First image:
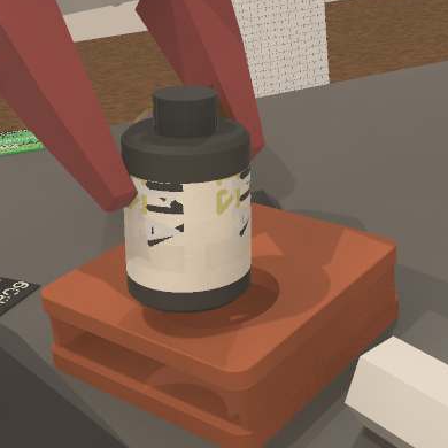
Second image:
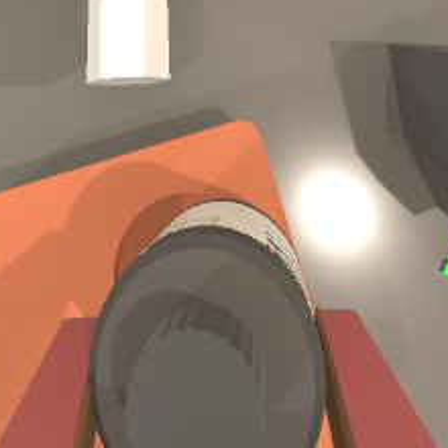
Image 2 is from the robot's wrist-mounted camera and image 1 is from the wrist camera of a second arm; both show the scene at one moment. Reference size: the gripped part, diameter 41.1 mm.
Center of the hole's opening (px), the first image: (219, 294)
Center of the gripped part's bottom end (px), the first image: (189, 286)
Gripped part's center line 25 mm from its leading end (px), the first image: (188, 217)
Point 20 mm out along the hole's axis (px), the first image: (213, 242)
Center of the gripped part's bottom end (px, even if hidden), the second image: (225, 280)
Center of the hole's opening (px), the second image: (187, 272)
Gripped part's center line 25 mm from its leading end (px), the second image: (217, 311)
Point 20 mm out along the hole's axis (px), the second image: (184, 294)
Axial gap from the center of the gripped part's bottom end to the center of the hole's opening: 0.0075 m
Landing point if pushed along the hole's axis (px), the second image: (224, 273)
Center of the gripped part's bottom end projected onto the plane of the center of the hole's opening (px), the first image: (192, 306)

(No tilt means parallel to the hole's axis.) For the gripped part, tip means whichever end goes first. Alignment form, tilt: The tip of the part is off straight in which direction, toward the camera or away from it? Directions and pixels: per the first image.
The tip is off straight by 3.2° toward the camera.

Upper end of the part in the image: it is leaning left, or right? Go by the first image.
right

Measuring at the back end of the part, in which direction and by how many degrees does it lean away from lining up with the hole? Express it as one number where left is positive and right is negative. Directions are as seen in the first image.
-5.3°

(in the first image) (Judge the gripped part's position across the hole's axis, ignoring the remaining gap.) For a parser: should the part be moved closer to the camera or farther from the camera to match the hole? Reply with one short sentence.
It should be moved farther from the camera.

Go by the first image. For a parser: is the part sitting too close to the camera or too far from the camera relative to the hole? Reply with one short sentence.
It is too close to the camera.

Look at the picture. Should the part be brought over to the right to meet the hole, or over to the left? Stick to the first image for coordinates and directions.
right
